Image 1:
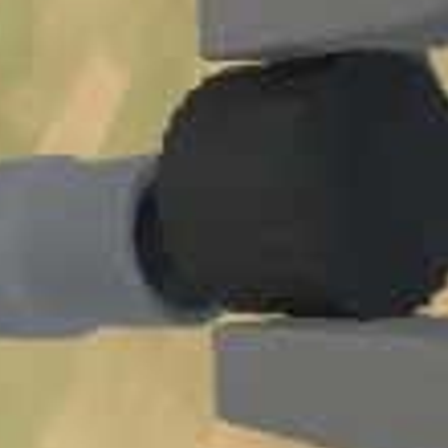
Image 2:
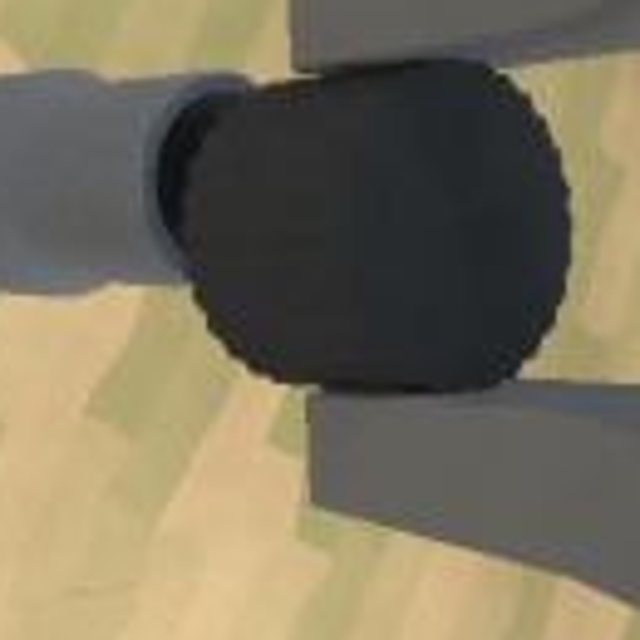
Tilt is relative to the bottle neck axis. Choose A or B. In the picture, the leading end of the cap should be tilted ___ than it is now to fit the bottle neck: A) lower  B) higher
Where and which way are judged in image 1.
A

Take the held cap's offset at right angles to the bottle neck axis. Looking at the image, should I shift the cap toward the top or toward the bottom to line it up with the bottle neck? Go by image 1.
Shift it toward the bottom of the image.
